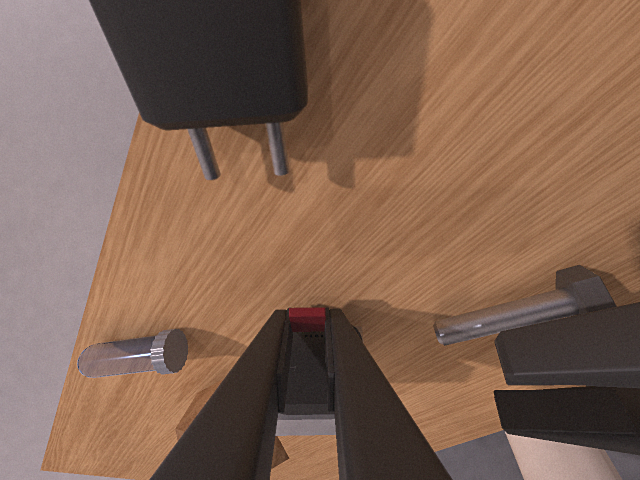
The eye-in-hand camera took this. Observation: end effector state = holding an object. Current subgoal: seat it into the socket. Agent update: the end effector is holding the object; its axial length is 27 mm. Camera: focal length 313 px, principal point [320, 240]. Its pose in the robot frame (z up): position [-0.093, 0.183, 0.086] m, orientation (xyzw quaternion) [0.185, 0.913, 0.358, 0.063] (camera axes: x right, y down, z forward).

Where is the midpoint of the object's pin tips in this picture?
[308, 332]
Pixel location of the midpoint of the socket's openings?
[316, 335]
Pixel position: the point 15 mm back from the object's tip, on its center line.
[308, 321]
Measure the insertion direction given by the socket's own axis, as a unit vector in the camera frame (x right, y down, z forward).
[0.00, 0.74, 0.68]
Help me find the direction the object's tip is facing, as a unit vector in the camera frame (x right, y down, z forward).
[-0.01, 0.53, 0.85]
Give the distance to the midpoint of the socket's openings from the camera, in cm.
14.9 cm
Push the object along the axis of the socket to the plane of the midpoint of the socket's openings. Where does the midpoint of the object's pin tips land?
[309, 335]
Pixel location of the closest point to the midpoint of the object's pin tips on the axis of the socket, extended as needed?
[316, 332]
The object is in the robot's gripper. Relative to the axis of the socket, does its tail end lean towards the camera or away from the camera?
towards
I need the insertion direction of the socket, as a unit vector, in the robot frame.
[0.39, 0.92, 0.00]
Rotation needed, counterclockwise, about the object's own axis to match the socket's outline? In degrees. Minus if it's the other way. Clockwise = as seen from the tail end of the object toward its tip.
0
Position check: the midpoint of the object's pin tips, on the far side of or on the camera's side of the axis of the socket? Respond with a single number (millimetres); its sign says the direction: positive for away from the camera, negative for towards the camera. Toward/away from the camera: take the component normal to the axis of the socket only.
0
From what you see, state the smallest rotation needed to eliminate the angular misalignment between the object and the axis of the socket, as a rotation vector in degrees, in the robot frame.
[14, -6, 0]
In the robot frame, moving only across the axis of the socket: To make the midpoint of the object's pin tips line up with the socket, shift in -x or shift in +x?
-x
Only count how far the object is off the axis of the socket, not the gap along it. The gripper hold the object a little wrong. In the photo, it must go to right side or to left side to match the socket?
Right side
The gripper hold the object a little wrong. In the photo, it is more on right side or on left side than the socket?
Left side
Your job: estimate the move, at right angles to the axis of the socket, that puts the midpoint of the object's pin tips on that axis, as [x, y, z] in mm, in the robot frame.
[-3.3, 1.4, 0.1]
